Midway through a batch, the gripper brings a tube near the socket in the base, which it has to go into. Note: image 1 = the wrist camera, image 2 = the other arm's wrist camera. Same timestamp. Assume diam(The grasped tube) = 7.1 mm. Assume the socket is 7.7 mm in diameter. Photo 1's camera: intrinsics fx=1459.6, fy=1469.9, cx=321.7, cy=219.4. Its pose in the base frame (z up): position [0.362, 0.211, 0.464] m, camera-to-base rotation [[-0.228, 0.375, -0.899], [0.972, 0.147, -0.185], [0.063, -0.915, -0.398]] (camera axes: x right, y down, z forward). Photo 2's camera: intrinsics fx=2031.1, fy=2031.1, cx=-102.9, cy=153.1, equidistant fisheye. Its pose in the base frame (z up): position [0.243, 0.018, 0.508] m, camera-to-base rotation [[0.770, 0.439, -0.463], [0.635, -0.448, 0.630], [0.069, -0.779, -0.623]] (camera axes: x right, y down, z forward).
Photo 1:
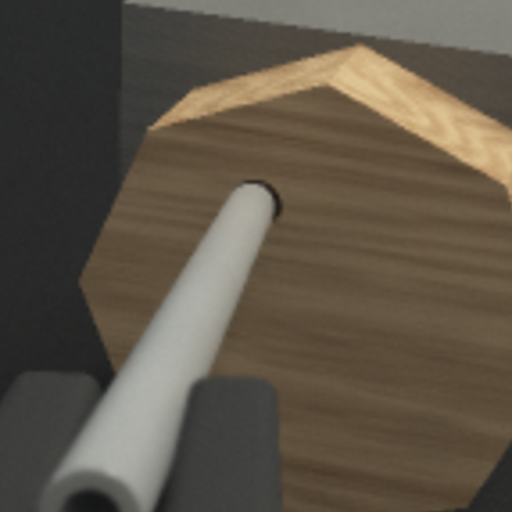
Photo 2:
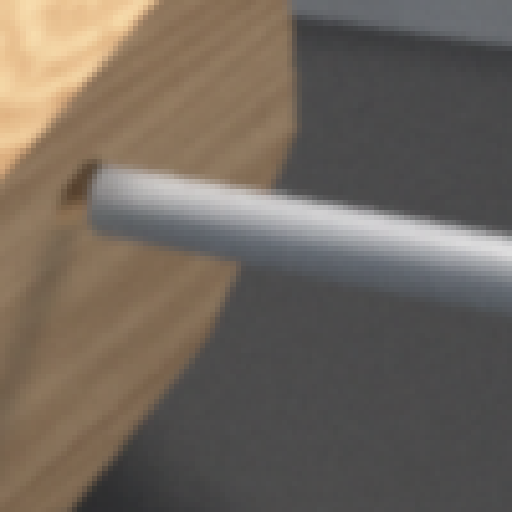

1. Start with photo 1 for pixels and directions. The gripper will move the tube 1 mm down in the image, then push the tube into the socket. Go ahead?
No. Swing the tube's tail end 12 degrees left and 13 degrees down in the image, pivoting on its tip. Then make that move, and guide it straight in.
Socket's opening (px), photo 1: (256, 205)
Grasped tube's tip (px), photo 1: (250, 206)
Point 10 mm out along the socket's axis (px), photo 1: (236, 229)
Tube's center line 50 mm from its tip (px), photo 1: (215, 275)
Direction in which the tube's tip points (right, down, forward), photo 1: [0.03, -0.17, 0.98]
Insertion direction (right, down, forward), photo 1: [0.25, -0.37, 0.89]
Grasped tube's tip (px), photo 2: (102, 200)
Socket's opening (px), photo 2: (80, 193)
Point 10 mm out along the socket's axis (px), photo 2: (158, 239)
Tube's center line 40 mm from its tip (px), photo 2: (482, 271)
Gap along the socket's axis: 3 mm
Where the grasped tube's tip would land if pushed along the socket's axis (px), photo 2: (80, 187)
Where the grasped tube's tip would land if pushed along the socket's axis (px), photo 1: (256, 200)
